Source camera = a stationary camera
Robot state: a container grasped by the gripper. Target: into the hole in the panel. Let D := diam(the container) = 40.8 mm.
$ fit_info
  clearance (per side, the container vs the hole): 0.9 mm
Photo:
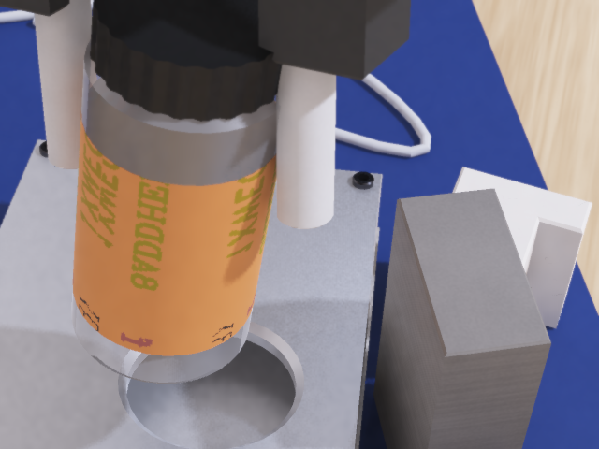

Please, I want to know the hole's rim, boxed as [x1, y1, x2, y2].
[126, 320, 296, 444]
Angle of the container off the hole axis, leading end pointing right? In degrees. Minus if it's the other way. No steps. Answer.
-6
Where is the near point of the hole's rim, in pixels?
(213, 444)
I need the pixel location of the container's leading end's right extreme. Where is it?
(239, 324)
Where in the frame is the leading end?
(160, 321)
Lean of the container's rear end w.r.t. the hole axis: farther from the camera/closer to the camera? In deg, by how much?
4° closer
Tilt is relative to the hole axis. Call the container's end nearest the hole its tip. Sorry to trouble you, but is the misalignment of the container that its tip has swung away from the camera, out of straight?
Yes
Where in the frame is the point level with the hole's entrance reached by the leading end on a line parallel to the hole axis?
(162, 408)
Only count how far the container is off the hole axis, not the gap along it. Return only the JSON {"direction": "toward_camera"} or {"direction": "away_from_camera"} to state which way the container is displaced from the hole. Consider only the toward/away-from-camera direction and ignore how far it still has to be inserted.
{"direction": "toward_camera"}
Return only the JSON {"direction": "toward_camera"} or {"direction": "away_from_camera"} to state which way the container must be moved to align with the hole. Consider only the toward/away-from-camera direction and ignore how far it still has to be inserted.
{"direction": "away_from_camera"}
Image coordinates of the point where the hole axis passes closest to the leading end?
(212, 292)
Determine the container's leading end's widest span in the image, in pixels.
160
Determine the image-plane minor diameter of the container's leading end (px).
117
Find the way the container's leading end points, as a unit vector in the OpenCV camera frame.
[-0.15, 0.72, 0.68]
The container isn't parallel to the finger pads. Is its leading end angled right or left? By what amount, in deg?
13° left
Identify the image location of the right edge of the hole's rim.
(296, 377)
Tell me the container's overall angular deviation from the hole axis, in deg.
7
